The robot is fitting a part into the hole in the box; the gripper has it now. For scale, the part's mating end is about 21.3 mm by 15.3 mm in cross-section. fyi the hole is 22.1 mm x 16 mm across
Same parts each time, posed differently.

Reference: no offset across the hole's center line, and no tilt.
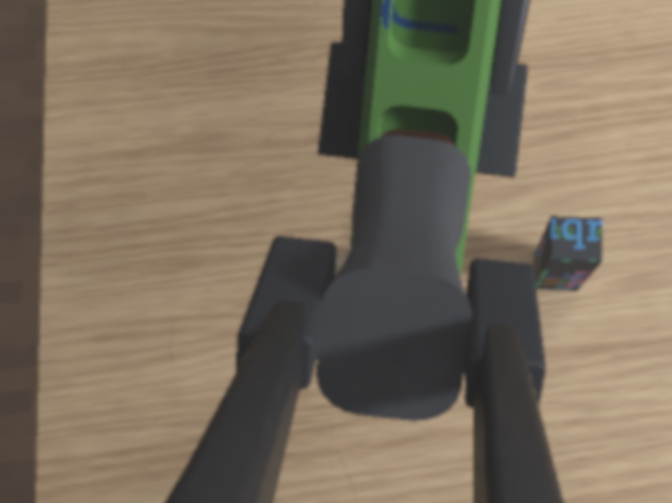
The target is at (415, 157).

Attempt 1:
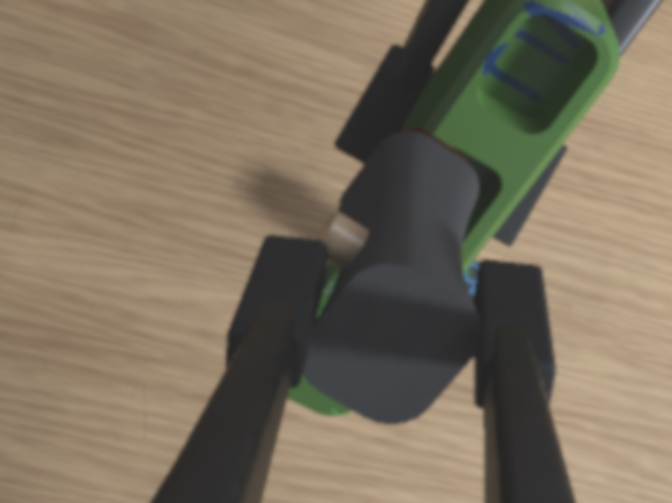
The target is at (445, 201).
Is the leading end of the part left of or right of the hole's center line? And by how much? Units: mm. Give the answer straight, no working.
Left, 7 mm
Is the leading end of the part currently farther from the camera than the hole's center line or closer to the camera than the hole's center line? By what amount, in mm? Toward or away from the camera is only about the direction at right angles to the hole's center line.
Closer, 4 mm
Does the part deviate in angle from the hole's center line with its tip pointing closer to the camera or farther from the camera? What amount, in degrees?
Farther, 2°
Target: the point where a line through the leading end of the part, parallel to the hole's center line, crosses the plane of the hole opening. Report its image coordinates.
(410, 178)

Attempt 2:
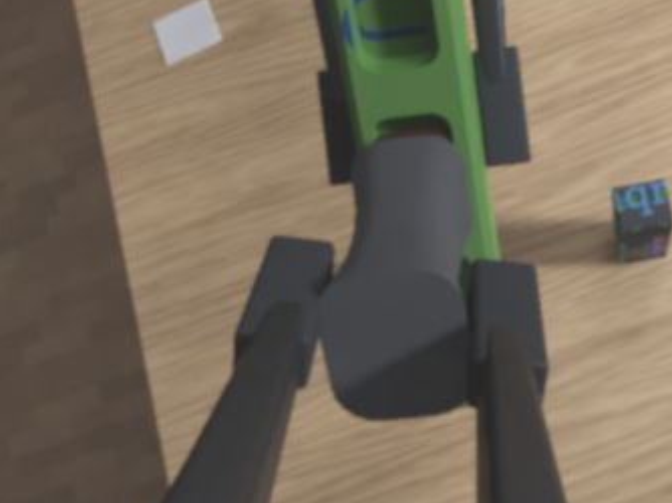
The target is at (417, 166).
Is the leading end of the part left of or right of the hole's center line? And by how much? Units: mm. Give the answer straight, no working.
0 mm
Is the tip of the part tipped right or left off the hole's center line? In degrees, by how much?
0°
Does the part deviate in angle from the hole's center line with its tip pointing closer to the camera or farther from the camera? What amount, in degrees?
0°
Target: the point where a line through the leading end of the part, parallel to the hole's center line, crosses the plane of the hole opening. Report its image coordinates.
(416, 166)

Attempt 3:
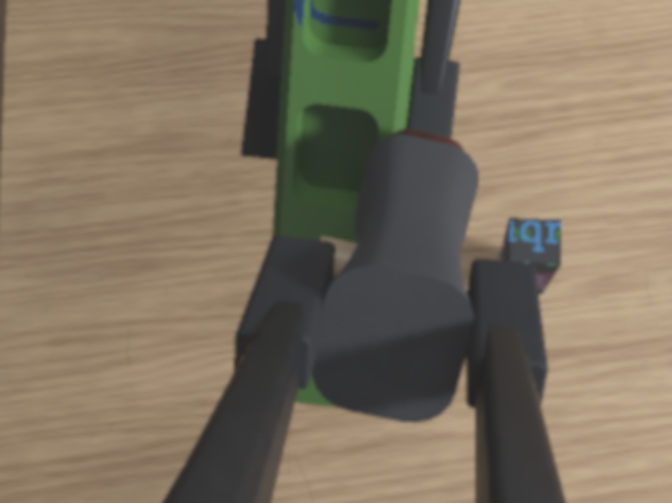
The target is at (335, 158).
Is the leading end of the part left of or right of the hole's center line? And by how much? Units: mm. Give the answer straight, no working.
Right, 17 mm
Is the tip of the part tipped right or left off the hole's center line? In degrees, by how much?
Right, 2°
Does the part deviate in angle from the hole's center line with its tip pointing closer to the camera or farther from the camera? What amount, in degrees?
0°
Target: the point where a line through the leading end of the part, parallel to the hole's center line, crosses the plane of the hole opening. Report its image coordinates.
(420, 174)

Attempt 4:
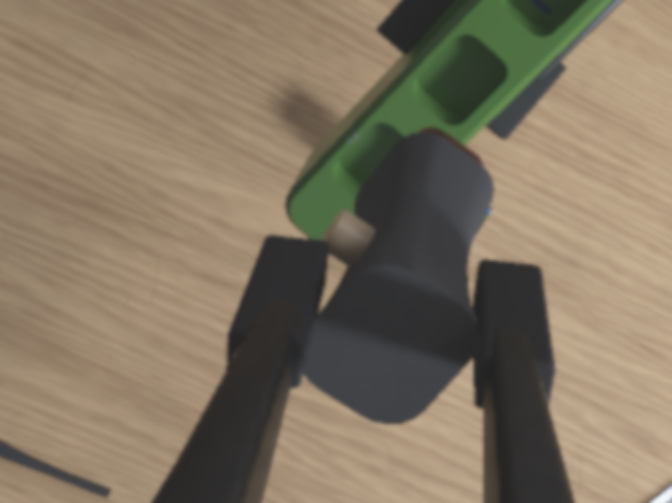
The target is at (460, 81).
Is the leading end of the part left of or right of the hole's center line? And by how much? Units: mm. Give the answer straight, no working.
Left, 1 mm
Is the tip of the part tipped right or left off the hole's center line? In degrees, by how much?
Left, 1°
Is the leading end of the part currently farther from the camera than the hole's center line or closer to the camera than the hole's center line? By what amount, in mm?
Farther, 2 mm
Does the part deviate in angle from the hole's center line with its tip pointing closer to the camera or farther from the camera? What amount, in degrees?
0°
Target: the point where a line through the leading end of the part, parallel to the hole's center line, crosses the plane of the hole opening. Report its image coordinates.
(453, 87)

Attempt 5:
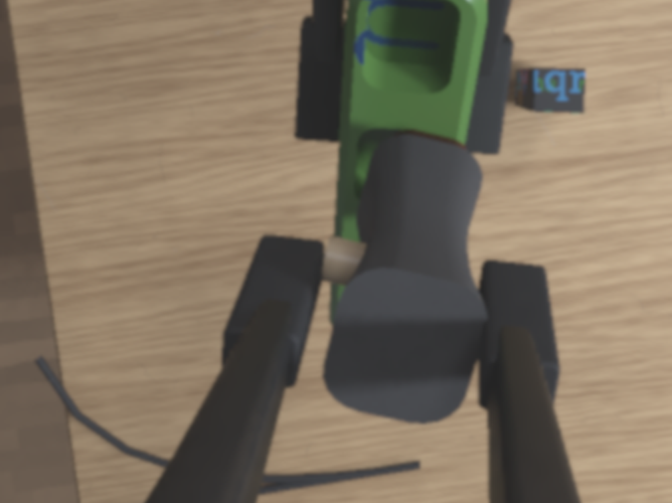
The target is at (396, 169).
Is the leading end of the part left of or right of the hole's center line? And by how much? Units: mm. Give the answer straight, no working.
Right, 5 mm
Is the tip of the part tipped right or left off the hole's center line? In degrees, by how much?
Right, 2°
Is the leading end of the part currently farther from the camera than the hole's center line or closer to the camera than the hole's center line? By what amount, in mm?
Closer, 1 mm
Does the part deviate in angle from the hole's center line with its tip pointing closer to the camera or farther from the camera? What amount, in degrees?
Farther, 20°
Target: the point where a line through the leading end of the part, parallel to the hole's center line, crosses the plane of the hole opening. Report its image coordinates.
(421, 165)

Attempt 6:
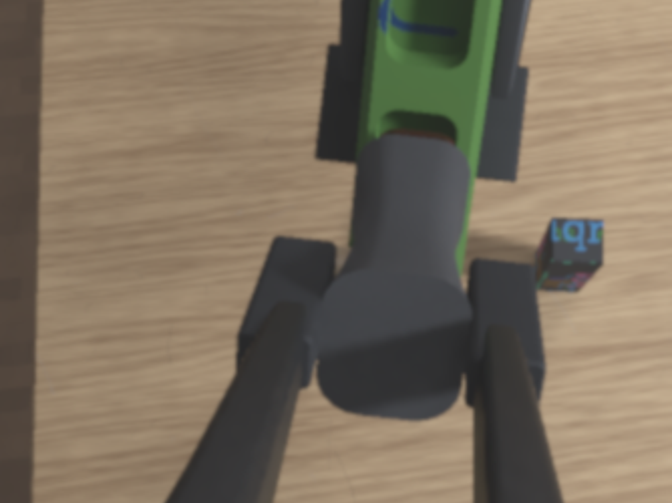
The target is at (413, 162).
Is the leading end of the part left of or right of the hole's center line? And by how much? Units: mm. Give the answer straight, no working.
0 mm
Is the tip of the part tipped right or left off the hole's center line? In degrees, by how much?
0°
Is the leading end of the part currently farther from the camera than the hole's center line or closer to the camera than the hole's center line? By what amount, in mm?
0 mm
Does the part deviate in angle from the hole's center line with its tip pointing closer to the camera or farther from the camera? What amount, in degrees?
0°
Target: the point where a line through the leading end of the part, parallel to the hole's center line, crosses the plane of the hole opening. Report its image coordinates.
(414, 163)

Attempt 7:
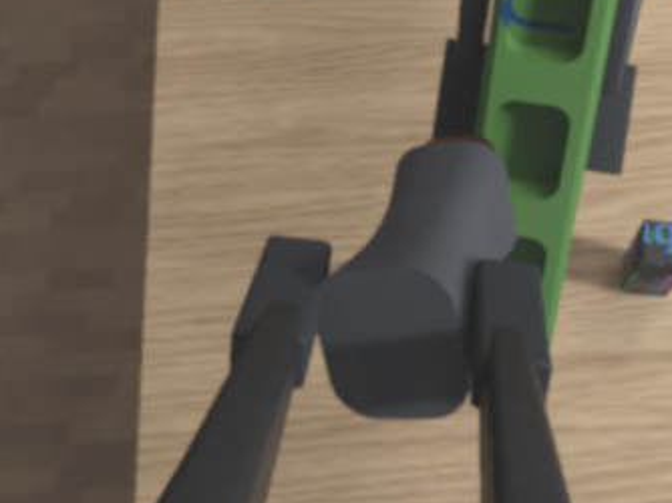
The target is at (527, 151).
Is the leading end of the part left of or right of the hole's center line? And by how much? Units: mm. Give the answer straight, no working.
Left, 12 mm
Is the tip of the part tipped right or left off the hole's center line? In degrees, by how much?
Right, 6°
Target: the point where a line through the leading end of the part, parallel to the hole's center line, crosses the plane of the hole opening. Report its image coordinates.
(472, 144)
